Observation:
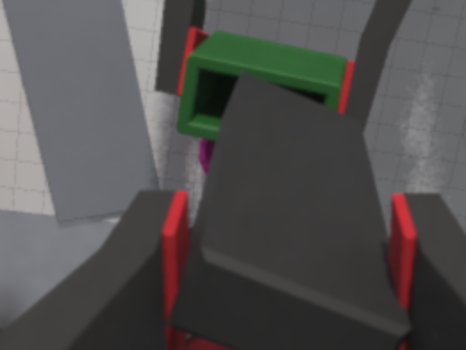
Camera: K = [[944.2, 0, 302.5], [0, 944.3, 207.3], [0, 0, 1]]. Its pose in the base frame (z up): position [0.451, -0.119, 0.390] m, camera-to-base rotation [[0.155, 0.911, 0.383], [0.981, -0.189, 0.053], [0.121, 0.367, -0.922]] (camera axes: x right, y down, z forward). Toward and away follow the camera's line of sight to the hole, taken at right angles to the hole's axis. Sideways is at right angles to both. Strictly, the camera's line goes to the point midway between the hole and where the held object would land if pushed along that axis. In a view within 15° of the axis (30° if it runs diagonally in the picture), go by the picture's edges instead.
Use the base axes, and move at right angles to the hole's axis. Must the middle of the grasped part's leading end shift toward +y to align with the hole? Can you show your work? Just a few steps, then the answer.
Move to the right ≈ -8.9 mm, along [0.57, 0.80, 0.20]
Move further from the camera ≈ 2.8 mm, along [0.82, -0.57, -0.06]
y: -8.9 × 0.8 + 2.8 × -0.57 = -8.7 mm
Answer: no

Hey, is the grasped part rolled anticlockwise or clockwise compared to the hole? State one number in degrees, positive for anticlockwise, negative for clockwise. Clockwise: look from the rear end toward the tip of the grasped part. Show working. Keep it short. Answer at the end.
Across its tip, its midline runs from (236, 95) to (344, 141)
Matched to the hole, that would run from (233, 107) to (348, 129)
So it's rolled about 13° clockwise
Answer: -13

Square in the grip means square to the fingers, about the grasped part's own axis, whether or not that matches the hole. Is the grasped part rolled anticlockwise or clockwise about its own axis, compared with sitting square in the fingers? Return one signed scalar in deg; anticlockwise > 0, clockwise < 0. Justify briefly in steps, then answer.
Across its tip, its midline runs from (236, 95) to (344, 141)
Square in the fingers, that would run from (232, 117) to (349, 119)
So it's rolled about 23° clockwise
Answer: -23

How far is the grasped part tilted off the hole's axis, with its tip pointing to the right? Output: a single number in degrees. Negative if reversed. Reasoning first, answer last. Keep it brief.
Tip at (291, 118)
50 mm back along its center line: (290, 181)
If it were straight, that would be at (266, 177)
The difference has a component of 23.3 px to the right
At about 4.76 px/mm, that's 23.3 / 4.76 = 4.9 mm
Its rear end leans asin(4.9 / 50) = 6° that way, so its tip points to the left
Answer: -6

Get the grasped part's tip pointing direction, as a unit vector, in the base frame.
[0.03, 0.11, -0.99]

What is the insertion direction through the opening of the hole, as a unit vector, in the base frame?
[0.07, 0.20, -0.98]

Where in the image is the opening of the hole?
(257, 109)

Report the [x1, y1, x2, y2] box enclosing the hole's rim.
[190, 69, 325, 149]

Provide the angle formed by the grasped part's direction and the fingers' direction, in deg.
0

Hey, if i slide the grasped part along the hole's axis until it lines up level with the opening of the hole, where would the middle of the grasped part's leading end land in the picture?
(292, 115)

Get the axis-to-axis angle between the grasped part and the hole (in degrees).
6
